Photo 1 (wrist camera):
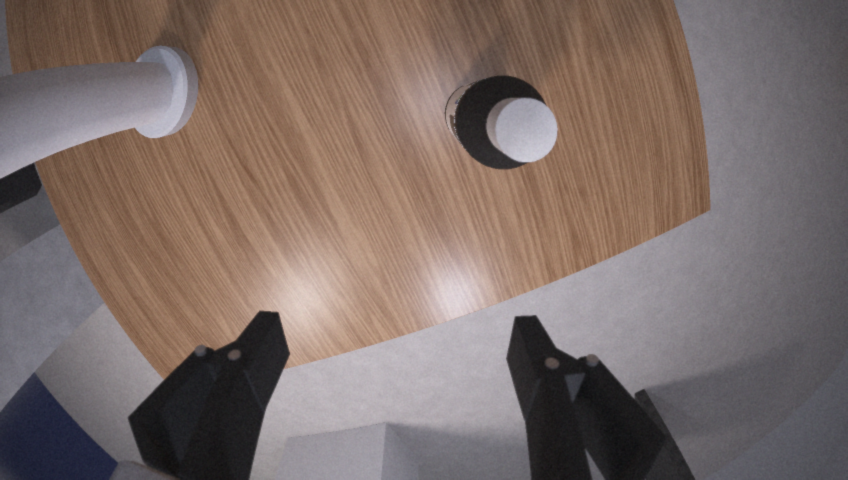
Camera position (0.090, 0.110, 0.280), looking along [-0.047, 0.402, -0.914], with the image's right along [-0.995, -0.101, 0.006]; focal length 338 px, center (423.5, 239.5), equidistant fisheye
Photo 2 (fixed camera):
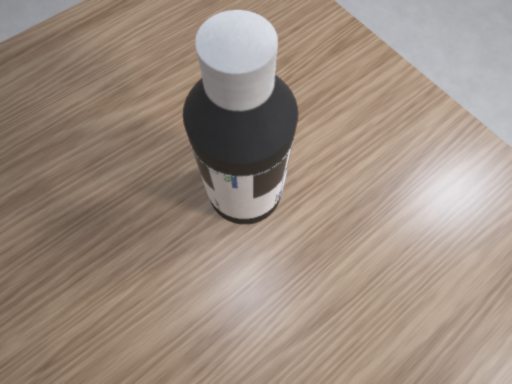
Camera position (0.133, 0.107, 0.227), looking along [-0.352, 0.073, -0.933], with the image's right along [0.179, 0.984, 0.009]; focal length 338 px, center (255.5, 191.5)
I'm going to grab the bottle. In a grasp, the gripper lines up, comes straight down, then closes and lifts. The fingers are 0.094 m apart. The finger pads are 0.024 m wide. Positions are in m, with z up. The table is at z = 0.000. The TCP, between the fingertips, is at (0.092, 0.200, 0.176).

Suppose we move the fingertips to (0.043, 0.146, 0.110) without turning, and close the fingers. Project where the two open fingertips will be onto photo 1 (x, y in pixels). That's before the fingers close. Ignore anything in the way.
(414, 178) and (583, 184)

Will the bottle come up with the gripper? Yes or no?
No

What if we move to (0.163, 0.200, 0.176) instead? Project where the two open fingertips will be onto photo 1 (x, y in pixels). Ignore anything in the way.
(158, 308) and (334, 326)

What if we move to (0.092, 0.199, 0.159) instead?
(296, 308) and (502, 311)

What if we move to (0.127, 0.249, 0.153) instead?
(253, 364) and (416, 376)

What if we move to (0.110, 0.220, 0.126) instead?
(287, 302) and (450, 306)
